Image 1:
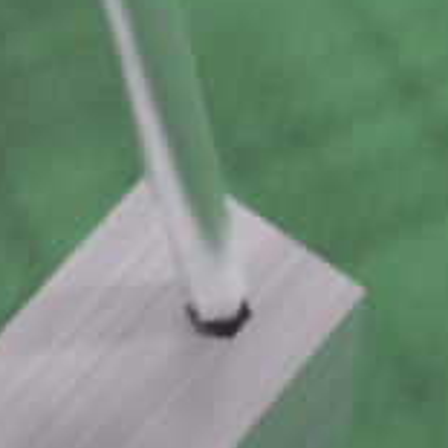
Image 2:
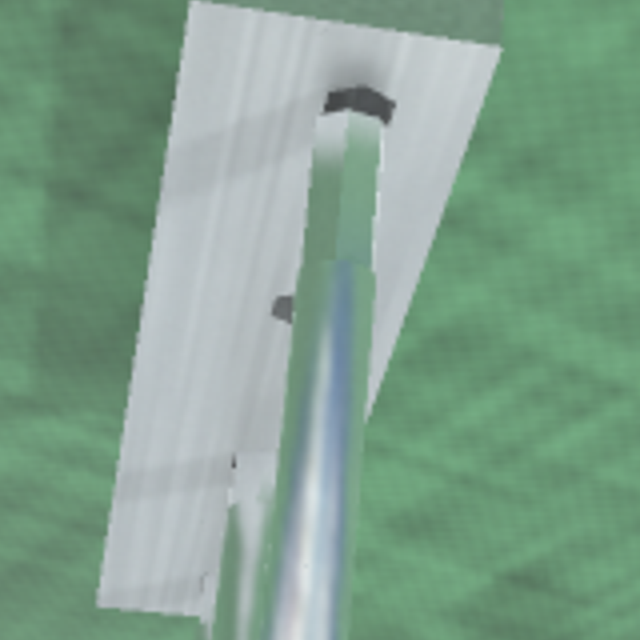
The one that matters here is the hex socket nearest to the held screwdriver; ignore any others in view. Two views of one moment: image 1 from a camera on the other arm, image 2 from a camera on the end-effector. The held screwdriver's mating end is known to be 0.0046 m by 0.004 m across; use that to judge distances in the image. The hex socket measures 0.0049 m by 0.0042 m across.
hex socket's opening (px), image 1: [218, 310]
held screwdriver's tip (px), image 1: [215, 294]
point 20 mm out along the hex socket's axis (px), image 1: [220, 167]
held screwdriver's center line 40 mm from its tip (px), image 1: [149, 52]
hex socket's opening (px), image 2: [359, 109]
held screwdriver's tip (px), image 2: [350, 123]
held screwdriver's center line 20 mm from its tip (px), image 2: [321, 442]
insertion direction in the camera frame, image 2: [0.00, -0.76, 0.65]
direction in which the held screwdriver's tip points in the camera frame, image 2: [0.04, -0.86, 0.51]
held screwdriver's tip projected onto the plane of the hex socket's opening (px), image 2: [351, 105]
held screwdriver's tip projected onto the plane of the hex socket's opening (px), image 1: [215, 303]
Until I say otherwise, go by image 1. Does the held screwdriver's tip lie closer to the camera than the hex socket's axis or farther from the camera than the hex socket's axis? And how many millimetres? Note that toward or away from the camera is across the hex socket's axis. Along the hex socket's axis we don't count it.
farther, 0.5 mm
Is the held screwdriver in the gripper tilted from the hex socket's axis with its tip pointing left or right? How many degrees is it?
right, 6 degrees
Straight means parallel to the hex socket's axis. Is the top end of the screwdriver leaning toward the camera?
Yes
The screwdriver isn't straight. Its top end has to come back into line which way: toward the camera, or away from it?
away
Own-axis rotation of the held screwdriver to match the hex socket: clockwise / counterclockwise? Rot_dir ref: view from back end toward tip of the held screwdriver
clockwise
